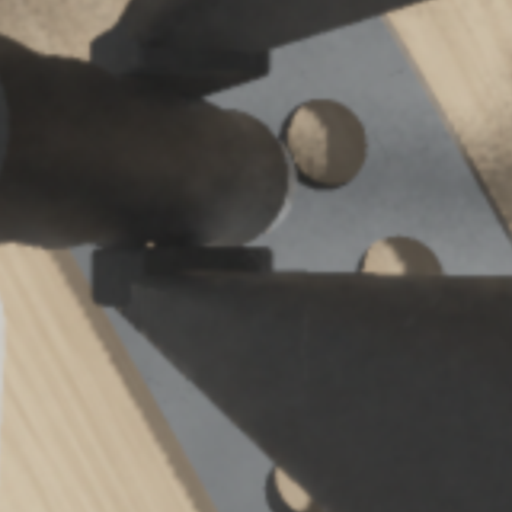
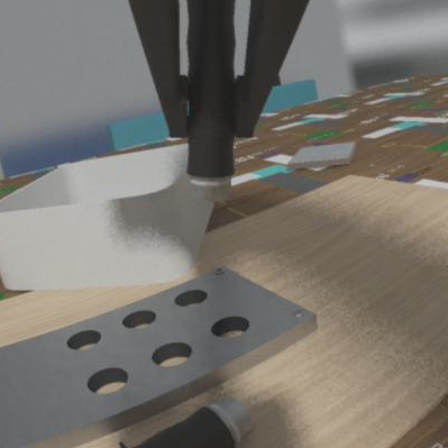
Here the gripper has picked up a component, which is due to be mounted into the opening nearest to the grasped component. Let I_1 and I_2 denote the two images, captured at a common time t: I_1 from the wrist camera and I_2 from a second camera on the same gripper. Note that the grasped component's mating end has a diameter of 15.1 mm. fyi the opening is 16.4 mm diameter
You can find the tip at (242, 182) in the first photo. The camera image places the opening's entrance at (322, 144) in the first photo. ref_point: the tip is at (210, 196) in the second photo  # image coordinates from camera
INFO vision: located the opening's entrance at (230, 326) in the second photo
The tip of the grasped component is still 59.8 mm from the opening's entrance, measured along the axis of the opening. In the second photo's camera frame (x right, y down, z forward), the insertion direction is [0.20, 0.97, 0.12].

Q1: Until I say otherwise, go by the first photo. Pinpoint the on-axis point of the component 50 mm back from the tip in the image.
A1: (80, 156)

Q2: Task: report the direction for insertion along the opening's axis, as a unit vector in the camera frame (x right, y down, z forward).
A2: [0.47, -0.18, 0.87]

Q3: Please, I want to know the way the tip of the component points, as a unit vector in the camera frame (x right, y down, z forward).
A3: [0.48, 0.02, 0.88]

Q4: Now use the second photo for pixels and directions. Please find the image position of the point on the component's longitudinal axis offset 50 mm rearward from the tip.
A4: (211, 58)

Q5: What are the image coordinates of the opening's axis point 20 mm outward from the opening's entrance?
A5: (222, 286)

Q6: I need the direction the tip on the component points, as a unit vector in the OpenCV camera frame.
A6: [0.00, 0.99, 0.12]

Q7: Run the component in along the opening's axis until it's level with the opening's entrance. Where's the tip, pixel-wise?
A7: (236, 330)

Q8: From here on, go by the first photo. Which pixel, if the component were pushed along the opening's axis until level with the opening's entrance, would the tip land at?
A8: (340, 131)

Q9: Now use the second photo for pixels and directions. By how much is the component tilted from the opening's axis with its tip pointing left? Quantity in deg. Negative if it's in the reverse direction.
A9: 11.3

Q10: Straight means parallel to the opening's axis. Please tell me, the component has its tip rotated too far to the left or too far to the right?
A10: Too far to the left.

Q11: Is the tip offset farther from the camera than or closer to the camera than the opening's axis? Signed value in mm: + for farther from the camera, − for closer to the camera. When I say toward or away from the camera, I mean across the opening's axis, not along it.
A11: -3.6

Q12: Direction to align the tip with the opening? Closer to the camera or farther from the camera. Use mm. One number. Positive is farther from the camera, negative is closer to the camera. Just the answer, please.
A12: 3.6

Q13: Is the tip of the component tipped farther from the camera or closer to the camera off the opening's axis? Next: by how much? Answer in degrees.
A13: closer, 0.1 deg

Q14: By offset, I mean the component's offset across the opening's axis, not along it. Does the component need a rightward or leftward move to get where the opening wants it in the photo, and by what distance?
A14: Leftward, 2.2 mm

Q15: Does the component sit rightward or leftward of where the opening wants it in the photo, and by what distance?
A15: Rightward, 2.2 mm

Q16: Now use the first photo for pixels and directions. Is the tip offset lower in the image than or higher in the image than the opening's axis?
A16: higher

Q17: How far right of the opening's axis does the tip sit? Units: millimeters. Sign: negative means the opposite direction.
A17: 3.3

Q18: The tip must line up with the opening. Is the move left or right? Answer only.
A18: left
